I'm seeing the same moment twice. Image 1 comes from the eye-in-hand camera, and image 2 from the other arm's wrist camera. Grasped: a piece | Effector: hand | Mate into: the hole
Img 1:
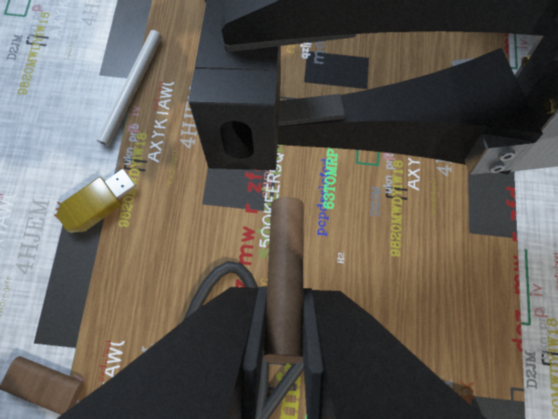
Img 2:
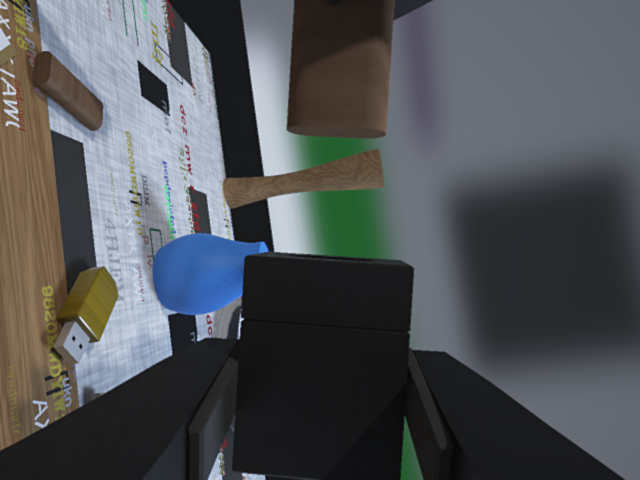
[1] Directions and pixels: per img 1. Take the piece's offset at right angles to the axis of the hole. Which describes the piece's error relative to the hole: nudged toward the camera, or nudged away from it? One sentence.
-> It's nudged toward the camera.

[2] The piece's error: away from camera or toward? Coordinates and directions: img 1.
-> Toward the camera.

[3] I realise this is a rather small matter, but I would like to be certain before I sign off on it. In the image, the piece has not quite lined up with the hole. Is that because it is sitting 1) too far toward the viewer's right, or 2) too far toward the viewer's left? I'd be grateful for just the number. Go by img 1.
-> 1

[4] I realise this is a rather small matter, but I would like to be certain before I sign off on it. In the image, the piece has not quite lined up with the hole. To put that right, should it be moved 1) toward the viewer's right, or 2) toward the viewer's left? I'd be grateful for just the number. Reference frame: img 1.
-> 2

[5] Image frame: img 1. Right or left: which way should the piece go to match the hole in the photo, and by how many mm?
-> Left, 14.9 mm
